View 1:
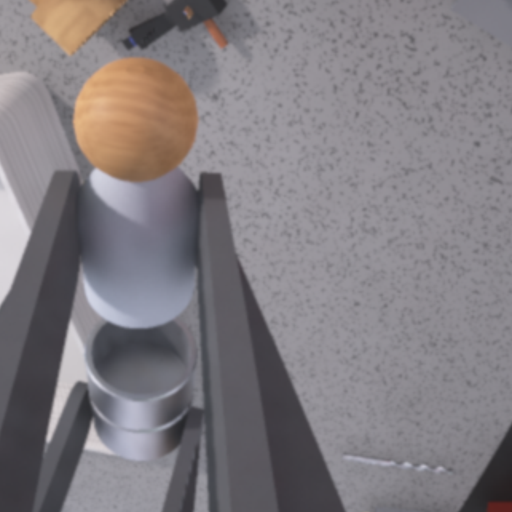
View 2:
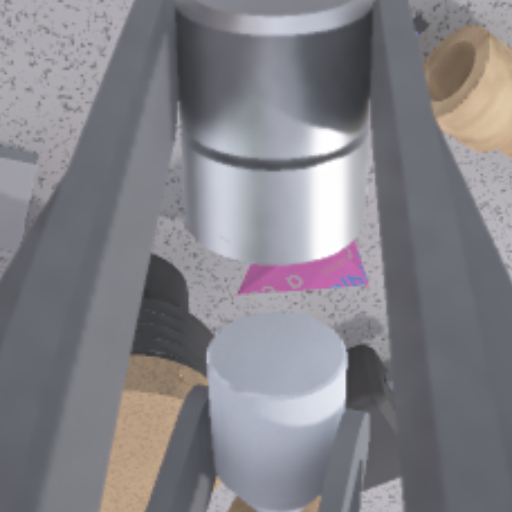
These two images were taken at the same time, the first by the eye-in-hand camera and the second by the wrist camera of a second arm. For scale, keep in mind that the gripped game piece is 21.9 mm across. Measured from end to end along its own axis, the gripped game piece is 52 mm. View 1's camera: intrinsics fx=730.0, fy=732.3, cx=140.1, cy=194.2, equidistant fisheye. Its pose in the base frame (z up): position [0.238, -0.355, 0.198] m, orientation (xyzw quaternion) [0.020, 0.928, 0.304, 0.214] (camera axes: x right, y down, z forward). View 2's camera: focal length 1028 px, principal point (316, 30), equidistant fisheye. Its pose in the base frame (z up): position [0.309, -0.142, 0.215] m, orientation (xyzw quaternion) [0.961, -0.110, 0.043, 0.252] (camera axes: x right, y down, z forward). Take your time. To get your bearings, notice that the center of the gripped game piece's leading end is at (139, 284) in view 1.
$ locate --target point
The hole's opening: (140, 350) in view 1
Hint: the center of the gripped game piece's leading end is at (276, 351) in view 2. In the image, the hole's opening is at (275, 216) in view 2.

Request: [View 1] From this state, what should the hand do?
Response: It's lined up and straight, so slide it straight in.
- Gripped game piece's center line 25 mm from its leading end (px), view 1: (137, 196)
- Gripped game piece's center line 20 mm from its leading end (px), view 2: (277, 442)
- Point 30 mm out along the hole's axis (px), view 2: (277, 375)
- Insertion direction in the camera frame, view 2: [0.01, -0.93, -0.36]
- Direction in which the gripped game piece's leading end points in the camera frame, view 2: [0.01, -0.93, -0.36]
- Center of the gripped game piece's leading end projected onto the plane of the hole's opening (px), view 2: (275, 216)
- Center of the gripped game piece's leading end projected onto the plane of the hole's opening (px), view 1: (140, 350)
